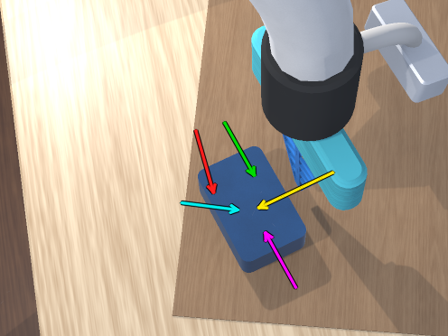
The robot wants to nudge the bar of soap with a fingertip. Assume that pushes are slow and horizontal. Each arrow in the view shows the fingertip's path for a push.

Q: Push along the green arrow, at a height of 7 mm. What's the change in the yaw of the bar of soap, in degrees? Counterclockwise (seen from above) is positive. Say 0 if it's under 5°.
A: -9
